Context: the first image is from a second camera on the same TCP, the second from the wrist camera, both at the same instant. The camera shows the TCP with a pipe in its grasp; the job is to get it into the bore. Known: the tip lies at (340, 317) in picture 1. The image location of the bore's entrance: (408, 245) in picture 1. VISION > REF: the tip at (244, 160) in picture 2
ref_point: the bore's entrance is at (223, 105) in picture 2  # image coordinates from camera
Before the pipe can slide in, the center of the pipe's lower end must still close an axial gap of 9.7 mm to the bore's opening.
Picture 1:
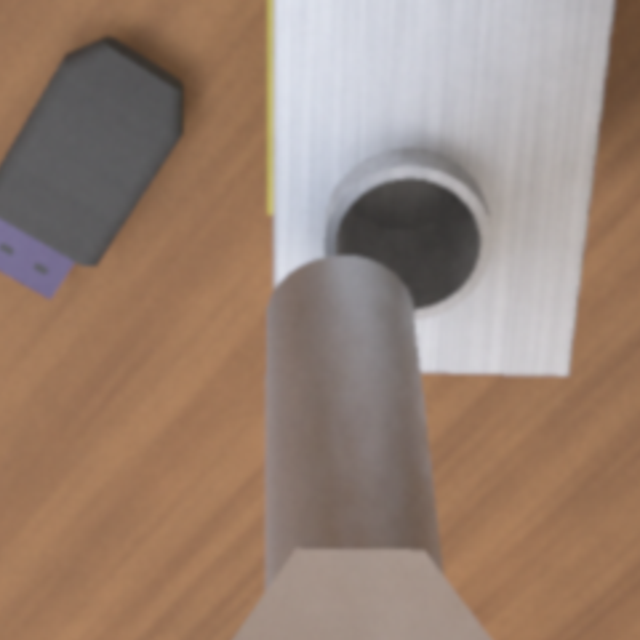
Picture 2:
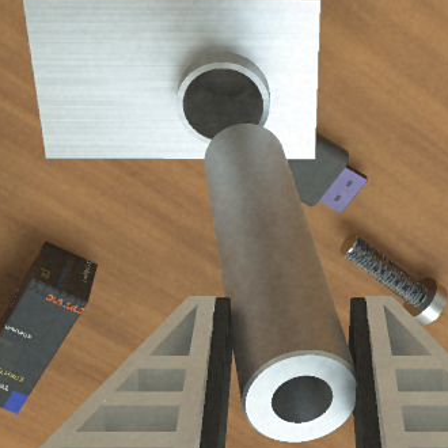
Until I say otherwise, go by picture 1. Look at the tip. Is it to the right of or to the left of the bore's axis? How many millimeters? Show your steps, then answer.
Tip at (340, 317), bore at (408, 245)
Gap along the axis ≈ 9.7 mm
Pushed straight in, it lands at (340, 279)
Its miss has a component of 69.0 px to the left
Scale that way ≈ 8.4 px/mm
Offset = 69.0 / 8.4 = 8.2 mm
Answer: Left, 8.2 mm
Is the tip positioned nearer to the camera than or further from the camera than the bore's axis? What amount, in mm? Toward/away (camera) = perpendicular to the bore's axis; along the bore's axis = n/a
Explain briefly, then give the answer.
Picture 1: tip at (340, 317), bore at (408, 245)
Picture 2: tip at (244, 160), bore at (223, 105)
Let g be the gap along the axis, d the offset away from picture 1's camera, and s the offset to the right in picture 1
s ≈ -8.2 mm
In picture 1 it looks 7.5 mm out along the axis: 0.44 g + 0.9 d + 0.04 s = 7.5
In picture 2 it looks 10.9 mm out along the axis: 0.44 g - 0.15 d - 0.89 s = 10.9
Solving: g = 9.6 mm, d = 4.0 mm
Answer: Further, 4.0 mm
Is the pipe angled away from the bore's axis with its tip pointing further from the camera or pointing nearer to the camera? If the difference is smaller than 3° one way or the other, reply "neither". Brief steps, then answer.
Tip at (340, 317)
30 mm back along its center line: (349, 490)
If it were straight, that would be at (339, 461)
The difference has a component of 31.4 px further from the camera
At about 8.28 px/mm, that's 31.4 / 8.28 = 3.8 mm
Its back end leans asin(3.8 / 30) = 7° that way, so its tip points nearer to the camera
Answer: Nearer
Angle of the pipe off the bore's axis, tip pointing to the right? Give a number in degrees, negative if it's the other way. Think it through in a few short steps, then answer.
Tip at (340, 317)
30 mm back along its center line: (349, 490)
If it were straight, that would be at (339, 461)
The difference has a component of 8.4 px to the right
At about 9.96 px/mm, that's 8.4 / 9.96 = 0.8 mm
Its back end leans asin(0.8 / 30) = 2° that way, so its tip points to the left
Answer: -2
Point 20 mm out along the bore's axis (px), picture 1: (414, 327)
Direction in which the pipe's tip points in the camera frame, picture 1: [-0.04, -0.67, 0.74]
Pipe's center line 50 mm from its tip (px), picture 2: (278, 299)
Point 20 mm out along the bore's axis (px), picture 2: (219, 150)
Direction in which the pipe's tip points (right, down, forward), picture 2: [-0.15, -0.51, 0.85]
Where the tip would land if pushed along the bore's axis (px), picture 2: (245, 138)
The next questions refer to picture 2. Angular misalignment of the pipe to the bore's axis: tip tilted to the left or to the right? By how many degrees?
Left, 7°
